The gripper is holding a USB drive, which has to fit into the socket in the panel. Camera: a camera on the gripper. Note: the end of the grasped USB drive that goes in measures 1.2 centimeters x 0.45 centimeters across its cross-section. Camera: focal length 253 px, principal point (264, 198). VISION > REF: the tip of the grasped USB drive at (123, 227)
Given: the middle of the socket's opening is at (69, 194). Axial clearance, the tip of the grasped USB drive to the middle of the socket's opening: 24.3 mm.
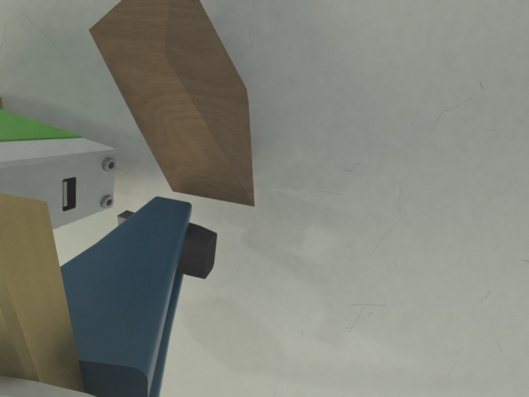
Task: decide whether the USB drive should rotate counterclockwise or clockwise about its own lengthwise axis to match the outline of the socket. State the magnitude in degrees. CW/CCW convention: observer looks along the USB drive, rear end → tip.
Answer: Clockwise, 8°
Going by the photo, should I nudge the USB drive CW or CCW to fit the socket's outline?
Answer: Nudge it 8° CW.
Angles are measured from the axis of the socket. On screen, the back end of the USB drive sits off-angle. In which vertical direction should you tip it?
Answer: Down
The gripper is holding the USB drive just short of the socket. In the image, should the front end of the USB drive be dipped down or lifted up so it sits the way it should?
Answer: up
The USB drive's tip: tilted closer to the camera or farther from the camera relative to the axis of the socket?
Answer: Farther
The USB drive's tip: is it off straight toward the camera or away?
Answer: Away, by 2°.
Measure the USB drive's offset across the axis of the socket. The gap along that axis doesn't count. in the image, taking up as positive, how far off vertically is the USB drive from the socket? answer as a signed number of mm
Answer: -4.0 mm
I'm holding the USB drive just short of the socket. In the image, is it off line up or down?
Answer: down
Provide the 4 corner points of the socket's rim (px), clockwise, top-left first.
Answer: (62, 179), (76, 176), (75, 207), (62, 212)
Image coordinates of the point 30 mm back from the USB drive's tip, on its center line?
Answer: (200, 252)
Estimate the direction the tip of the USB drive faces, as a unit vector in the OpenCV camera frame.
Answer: [-0.95, -0.27, 0.16]
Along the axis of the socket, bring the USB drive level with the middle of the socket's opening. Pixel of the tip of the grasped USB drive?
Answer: (65, 205)
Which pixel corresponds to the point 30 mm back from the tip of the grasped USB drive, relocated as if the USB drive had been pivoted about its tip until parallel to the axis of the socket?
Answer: (200, 256)
